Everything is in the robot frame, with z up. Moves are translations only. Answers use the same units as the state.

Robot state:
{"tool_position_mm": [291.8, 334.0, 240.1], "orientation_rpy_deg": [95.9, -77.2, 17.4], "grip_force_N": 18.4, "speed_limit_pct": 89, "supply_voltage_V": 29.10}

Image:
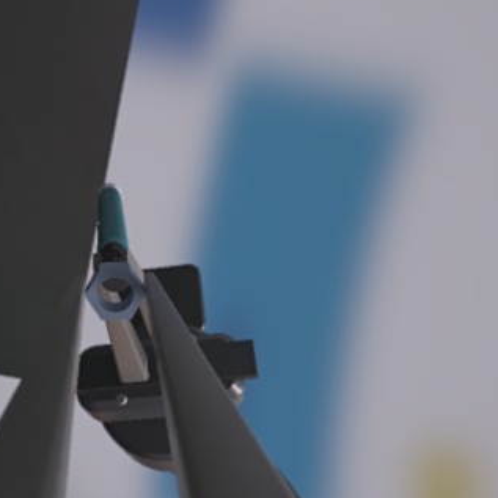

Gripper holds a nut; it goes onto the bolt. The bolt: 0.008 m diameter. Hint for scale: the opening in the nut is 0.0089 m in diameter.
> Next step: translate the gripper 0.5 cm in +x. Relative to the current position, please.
[5.0, 0.0, 0.0]
